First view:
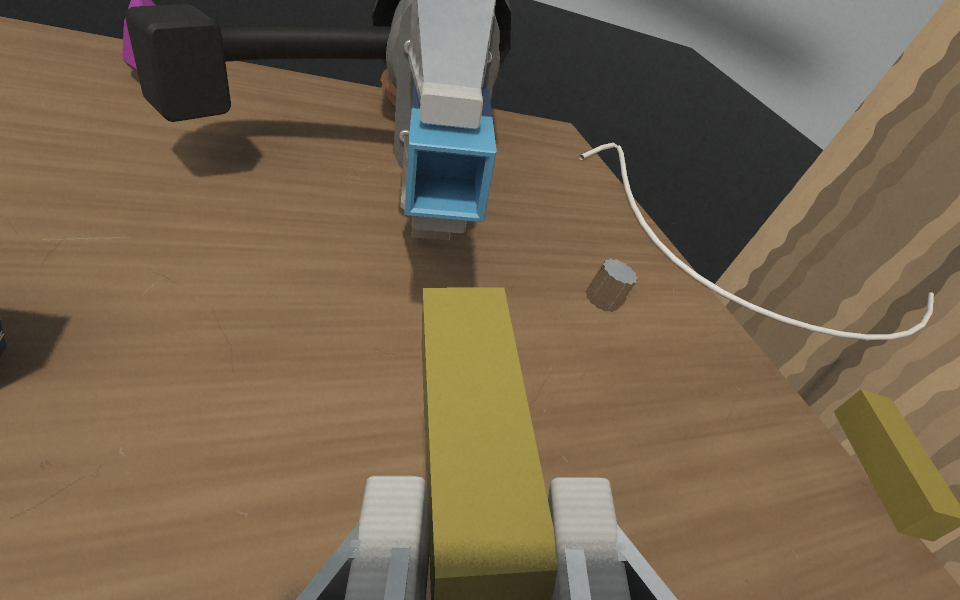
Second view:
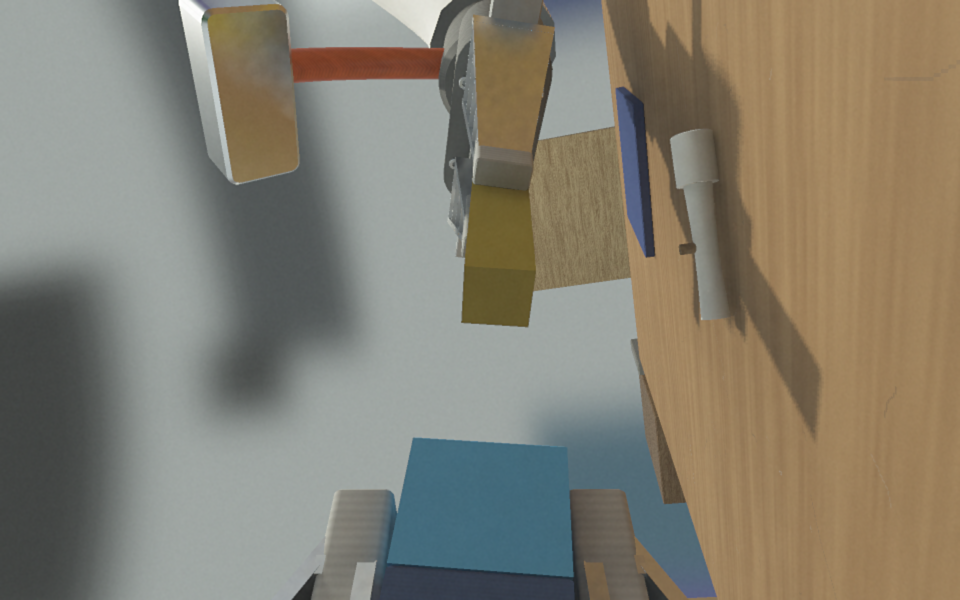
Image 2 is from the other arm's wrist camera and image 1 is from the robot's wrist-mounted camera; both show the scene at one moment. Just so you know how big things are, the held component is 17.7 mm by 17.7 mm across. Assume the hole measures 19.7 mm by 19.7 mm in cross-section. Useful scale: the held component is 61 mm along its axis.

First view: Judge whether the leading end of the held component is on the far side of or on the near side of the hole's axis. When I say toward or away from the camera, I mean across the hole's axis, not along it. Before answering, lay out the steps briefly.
The first view: tip at (461, 317), hole at (448, 185)
The second view: tip at (497, 297), hole at (488, 485)
Let g be the gap along the axis, d the offset away from the first view's camera, and s the offset to the right in the first view
s ≈ 2.7 mm
In the first view it looks 29.4 mm out along the axis: 0.54 g + 0.84 d - 0.01 s = 29.4
In the second view it looks 45.4 mm out along the axis: 0.83 g - 0.05 d - 0.55 s = 45.4
Solving: g = 56.4 mm, d = -1.2 mm
=> Near side
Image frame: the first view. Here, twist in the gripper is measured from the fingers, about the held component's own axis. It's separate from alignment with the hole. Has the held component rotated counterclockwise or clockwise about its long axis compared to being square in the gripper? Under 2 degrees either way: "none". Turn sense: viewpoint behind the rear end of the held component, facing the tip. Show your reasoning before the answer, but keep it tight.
Across its tip, its midline runs from (422, 318) to (500, 317)
Square in the fingers, that would run from (422, 320) to (500, 314)
So it's rolled about 5° clockwise
=> Clockwise
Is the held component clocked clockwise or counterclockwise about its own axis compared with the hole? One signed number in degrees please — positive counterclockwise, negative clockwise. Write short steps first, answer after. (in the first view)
Across its tip, its midline runs from (422, 318) to (500, 317)
Matched to the hole, that would run from (422, 316) to (499, 318)
So it's rolled about 3° counterclockwise
=> +3
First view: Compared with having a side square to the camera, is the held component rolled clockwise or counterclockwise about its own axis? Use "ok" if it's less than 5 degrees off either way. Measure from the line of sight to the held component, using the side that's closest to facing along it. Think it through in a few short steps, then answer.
Across its tip, its midline runs from (422, 318) to (500, 317)
Square to the camera, that would run from (422, 322) to (500, 313)
So it's rolled about 8° clockwise
=> Clockwise
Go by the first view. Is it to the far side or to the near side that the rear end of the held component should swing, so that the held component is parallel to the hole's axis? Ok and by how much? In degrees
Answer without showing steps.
2 degrees to the far side
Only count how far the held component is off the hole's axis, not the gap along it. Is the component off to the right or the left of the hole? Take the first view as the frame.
It's off to the right.
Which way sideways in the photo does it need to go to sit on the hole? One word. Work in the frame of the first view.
left
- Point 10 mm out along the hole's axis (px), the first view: (448, 204)
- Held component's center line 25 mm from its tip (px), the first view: (471, 405)
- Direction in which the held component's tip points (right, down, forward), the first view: [-0.10, -0.66, 0.75]
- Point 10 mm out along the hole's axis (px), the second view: (492, 439)
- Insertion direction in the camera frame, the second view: [-0.08, 0.62, -0.78]
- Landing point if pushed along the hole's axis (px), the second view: (480, 493)
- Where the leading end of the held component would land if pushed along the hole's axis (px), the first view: (457, 181)
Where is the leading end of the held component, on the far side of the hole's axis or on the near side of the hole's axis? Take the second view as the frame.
Far side
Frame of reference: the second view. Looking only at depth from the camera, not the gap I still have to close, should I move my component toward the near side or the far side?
Toward the near side.
